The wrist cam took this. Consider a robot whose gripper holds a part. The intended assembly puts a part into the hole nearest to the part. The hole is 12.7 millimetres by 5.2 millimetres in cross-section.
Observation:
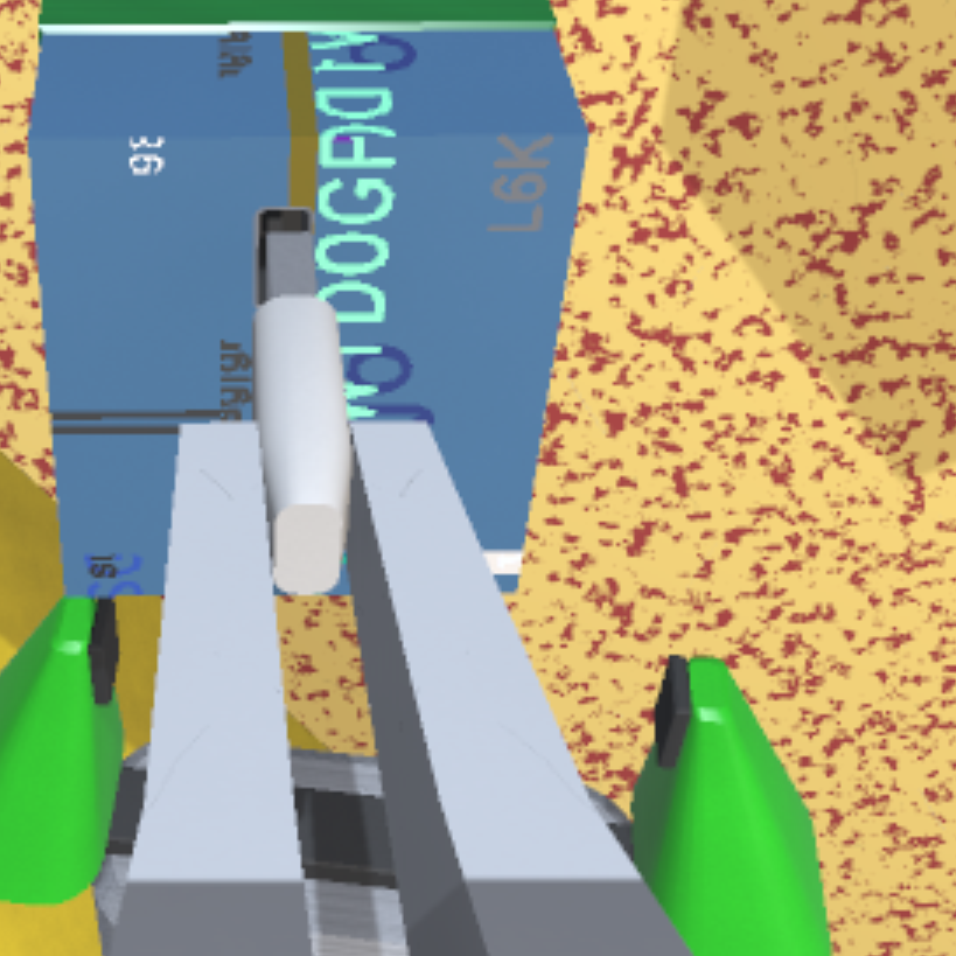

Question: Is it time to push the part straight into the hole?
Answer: Yes. It's lined up and straight, so guide it straight in.

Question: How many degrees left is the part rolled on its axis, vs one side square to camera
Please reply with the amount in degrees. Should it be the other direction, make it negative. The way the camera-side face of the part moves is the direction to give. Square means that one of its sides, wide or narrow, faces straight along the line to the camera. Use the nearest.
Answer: -4.6

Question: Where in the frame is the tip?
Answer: [287, 277]

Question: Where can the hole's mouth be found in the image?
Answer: [283, 259]

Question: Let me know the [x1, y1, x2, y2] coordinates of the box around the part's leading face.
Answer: [264, 230, 311, 321]

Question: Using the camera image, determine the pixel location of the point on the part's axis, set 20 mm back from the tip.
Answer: [297, 415]

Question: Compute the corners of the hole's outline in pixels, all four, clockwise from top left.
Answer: [258, 210], [310, 210], [306, 306], [257, 306]

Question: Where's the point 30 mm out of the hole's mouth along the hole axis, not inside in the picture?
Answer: [298, 471]

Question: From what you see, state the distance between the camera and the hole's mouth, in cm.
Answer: 17.2 cm

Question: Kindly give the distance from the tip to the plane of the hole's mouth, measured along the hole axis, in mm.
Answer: 3 mm

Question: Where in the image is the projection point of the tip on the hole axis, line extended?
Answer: [284, 277]

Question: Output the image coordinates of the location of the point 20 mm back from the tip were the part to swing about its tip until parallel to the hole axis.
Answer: [298, 414]

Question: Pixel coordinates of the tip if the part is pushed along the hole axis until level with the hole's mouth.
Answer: [286, 259]

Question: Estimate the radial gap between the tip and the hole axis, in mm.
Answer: 0 mm
